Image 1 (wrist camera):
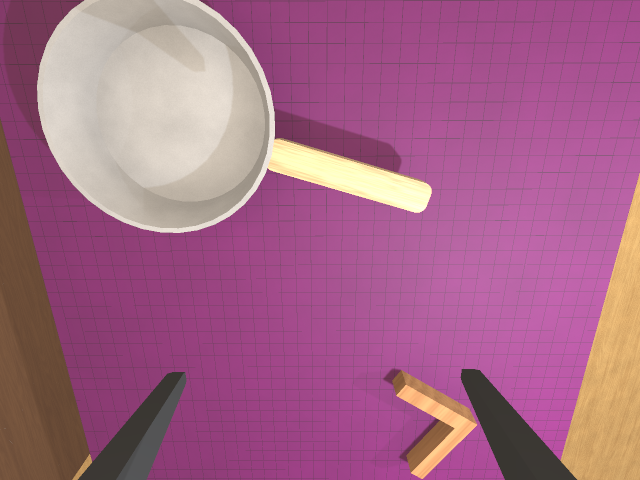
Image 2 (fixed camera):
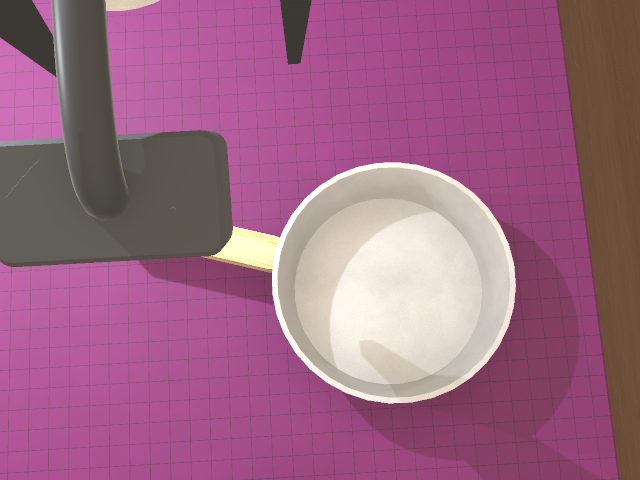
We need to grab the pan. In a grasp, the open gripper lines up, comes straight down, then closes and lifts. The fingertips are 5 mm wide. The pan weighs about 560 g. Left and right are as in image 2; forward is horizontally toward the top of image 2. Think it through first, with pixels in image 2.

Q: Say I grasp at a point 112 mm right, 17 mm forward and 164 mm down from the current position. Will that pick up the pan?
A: Open fingertips: [312, 148] and [462, 138]
Their height above the table: 26 mm
Way in: clear.
Between the pads: nothing. They close 17 mm to the side of it.
Answer: No.
